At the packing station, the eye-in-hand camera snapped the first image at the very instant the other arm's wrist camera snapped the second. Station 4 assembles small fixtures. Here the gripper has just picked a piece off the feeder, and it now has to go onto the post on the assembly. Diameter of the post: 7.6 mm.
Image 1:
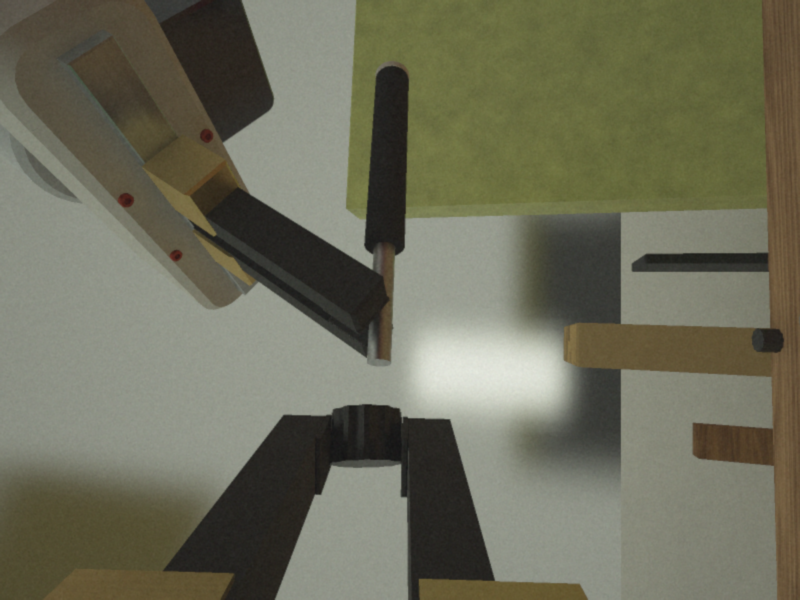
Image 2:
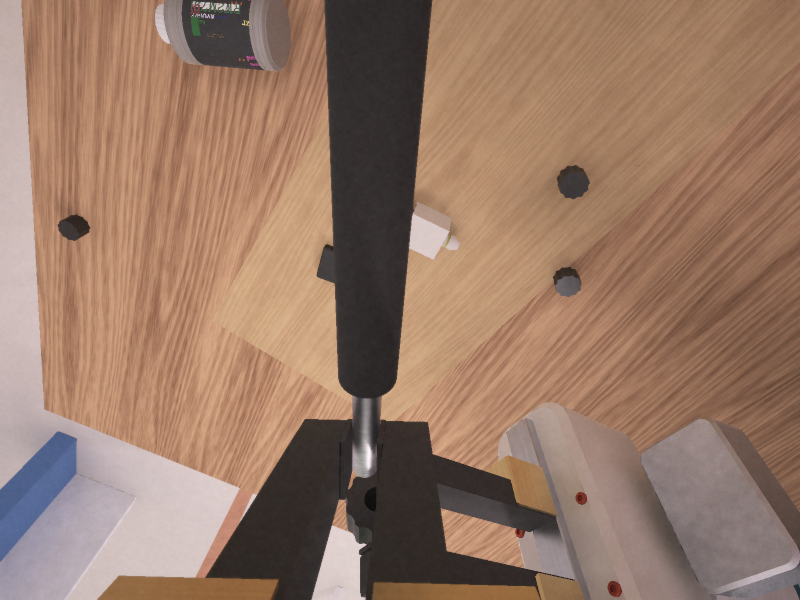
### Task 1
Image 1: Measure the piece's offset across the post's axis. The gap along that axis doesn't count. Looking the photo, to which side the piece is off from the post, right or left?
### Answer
Left
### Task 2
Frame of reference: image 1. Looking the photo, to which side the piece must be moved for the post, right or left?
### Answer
Right
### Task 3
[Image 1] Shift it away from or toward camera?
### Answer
Away
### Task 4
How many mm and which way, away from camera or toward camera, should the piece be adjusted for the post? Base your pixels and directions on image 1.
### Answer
4 mm away from the camera.
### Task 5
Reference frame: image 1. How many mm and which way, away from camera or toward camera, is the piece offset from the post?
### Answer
4 mm toward the camera.
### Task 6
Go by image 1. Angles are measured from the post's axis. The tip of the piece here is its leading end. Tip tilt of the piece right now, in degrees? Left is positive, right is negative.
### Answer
+3°
